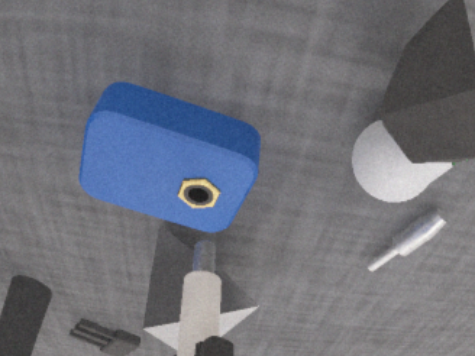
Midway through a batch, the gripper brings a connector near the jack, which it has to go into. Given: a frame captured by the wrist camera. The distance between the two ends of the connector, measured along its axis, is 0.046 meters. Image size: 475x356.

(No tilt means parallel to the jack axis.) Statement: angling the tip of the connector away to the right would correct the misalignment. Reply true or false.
true
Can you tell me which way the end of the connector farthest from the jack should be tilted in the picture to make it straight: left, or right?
Left
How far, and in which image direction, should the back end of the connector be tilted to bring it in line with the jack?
3° to the left
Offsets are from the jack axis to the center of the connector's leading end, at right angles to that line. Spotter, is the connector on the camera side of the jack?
Yes
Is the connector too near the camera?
Yes
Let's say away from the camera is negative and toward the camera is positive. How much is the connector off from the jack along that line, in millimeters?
+4.6 mm
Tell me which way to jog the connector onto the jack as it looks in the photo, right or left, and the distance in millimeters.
Left, 4.4 millimeters
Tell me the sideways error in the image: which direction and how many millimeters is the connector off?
Right, 4.4 mm
